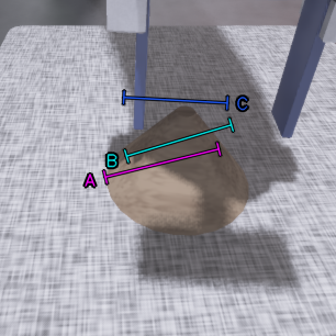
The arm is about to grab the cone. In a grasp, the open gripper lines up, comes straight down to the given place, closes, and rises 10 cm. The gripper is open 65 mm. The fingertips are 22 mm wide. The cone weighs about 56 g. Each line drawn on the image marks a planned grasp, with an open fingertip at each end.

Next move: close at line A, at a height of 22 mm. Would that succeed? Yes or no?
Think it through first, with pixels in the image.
Open fingertips: (105, 177) and (218, 149)
Way in: a finger hits the cone at (213, 133).
Answer: No
